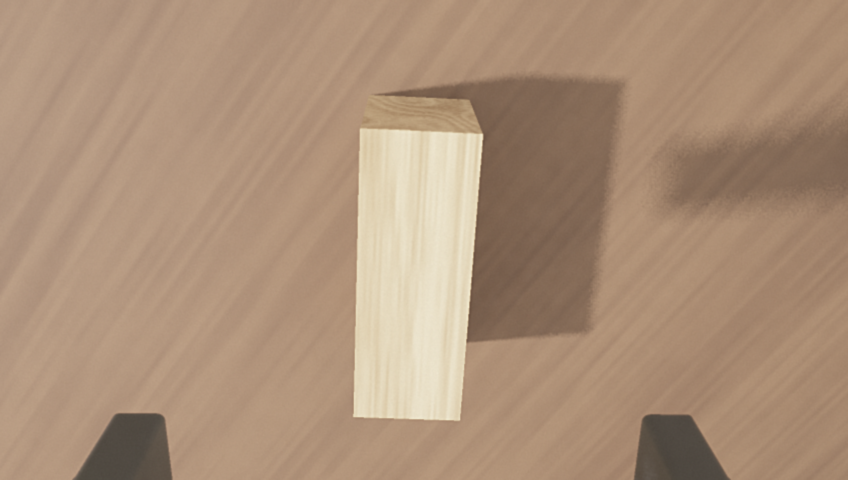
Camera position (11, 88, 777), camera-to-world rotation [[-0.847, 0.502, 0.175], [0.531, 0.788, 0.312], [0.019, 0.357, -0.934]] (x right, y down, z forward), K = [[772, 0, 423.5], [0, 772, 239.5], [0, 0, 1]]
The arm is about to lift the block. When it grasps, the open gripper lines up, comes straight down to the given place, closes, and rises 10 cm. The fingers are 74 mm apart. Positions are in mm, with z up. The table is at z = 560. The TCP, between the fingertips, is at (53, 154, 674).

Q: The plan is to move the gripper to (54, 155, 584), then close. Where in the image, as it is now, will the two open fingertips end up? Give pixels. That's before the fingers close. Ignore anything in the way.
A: (268, 257) and (543, 259)

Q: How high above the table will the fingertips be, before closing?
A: 24 mm

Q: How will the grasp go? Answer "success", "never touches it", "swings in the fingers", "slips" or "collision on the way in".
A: success

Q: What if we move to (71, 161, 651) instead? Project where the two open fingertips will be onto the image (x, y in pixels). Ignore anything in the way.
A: (158, 458) and (537, 459)
